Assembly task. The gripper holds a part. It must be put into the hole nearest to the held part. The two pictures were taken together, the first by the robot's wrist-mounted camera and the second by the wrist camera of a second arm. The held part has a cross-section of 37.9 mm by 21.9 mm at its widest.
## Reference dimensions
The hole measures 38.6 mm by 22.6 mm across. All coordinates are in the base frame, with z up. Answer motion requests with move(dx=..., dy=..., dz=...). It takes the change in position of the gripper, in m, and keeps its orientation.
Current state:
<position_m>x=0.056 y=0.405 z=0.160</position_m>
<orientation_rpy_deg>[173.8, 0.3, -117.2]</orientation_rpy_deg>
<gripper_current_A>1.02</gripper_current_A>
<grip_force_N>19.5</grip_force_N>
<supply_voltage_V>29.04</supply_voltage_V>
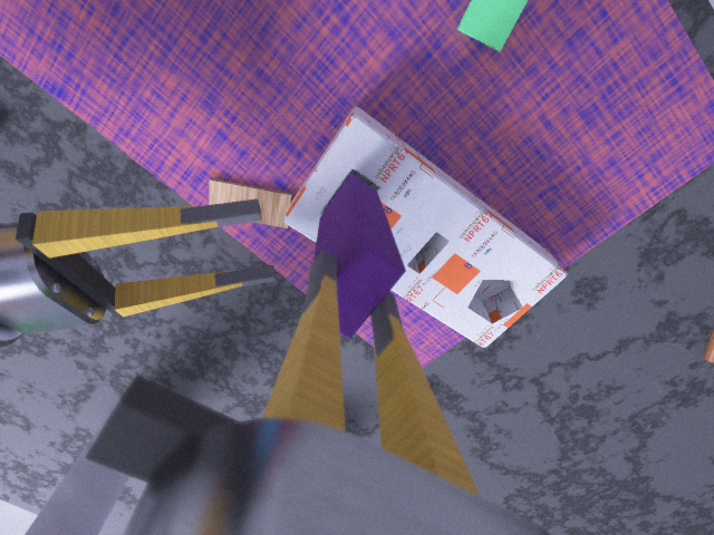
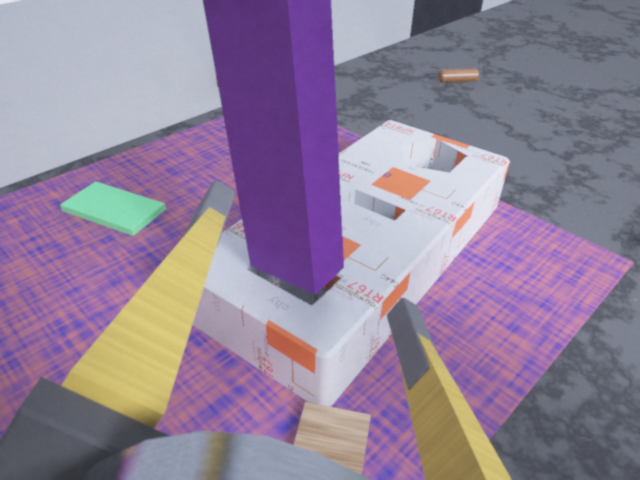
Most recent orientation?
[173.8, 0.3, -117.2]
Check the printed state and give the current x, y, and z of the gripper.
x=0.056 y=0.405 z=0.160
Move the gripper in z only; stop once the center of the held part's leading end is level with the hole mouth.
move(dx=0.000, dy=0.000, dz=-0.003)
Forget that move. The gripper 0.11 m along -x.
move(dx=-0.110, dy=0.000, dz=0.000)
